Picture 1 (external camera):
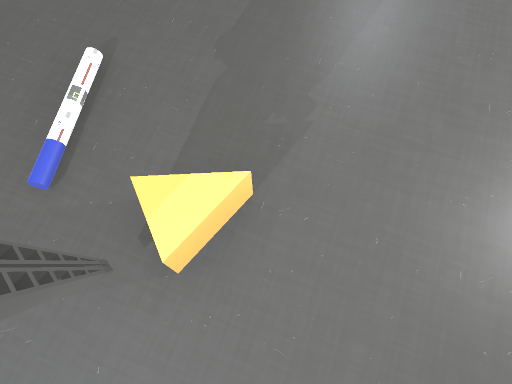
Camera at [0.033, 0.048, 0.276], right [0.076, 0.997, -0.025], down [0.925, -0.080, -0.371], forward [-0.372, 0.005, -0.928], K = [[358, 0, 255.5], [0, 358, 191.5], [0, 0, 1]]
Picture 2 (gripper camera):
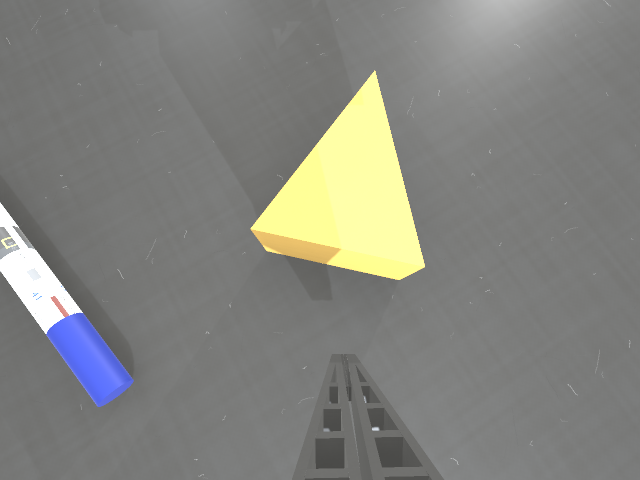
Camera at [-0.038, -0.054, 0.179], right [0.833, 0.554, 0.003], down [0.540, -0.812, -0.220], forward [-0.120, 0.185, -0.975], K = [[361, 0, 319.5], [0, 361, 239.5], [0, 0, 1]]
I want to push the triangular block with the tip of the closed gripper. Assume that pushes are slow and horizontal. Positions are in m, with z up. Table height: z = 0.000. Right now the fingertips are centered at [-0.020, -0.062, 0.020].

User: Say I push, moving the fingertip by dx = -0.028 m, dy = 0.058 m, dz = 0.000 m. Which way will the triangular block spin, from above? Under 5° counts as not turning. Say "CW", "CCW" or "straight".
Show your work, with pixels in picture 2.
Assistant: The push goes from [343, 360] to [360, 216].
In picture 2, it goes mostly up.
The center of mass is at [346, 202].
The push's line passes right of the center of mass.
Pushing up, right of the center of mass, turns it counterclockwise.
Answer: CCW

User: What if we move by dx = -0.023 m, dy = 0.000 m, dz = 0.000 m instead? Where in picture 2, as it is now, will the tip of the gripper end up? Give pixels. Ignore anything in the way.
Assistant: [298, 329]

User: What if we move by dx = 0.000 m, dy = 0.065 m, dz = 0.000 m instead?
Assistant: [420, 236]
